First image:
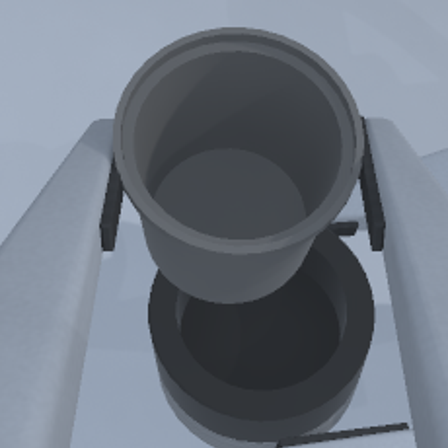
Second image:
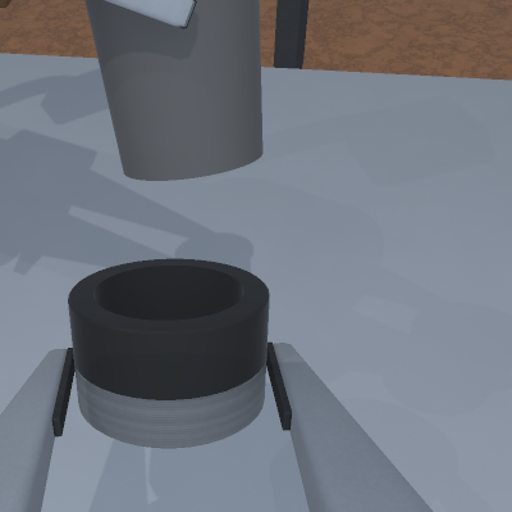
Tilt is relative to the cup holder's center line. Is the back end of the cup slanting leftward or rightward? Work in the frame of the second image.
It slants leftward.
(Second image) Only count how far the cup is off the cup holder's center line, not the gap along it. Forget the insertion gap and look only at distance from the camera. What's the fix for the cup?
Move it toward the camera.
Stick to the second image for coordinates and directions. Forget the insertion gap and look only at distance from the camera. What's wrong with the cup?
Too far from the camera.
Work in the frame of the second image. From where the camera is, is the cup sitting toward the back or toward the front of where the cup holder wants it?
back
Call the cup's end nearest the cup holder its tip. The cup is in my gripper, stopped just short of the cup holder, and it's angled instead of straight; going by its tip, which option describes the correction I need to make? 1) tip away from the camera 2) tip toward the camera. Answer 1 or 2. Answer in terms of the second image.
2
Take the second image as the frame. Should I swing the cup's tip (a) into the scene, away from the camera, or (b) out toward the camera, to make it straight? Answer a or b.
b
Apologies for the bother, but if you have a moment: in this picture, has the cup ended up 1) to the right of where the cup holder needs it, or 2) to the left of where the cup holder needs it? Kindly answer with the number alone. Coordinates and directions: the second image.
1
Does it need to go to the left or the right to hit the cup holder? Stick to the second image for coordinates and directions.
left
